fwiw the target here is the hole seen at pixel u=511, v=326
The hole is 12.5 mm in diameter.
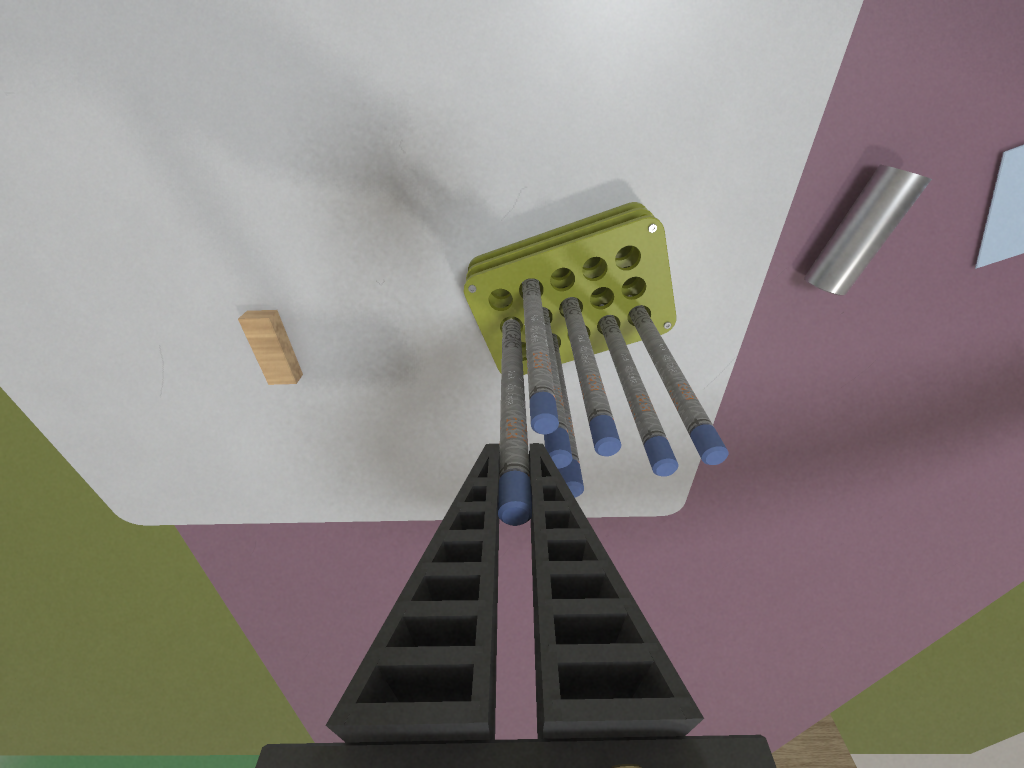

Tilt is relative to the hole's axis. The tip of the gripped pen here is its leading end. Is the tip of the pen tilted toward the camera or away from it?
away

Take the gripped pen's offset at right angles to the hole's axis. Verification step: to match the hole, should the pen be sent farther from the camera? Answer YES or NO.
YES

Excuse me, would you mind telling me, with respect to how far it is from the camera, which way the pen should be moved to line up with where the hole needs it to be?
Farther from the camera

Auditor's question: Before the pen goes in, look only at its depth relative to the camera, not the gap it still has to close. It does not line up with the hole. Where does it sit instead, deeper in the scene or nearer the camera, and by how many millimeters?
Nearer the camera, 7.8 mm
